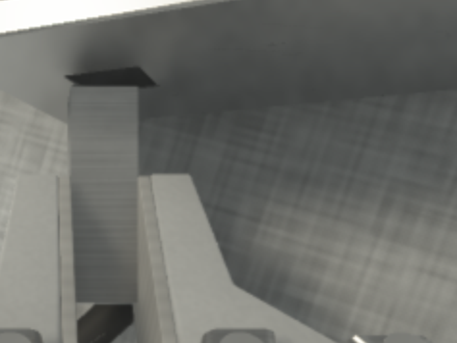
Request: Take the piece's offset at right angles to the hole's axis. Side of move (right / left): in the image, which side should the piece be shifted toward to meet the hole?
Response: Right
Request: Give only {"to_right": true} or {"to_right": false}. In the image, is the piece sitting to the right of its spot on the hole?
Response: {"to_right": false}
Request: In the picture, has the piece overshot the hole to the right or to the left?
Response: It has overshot to the left.
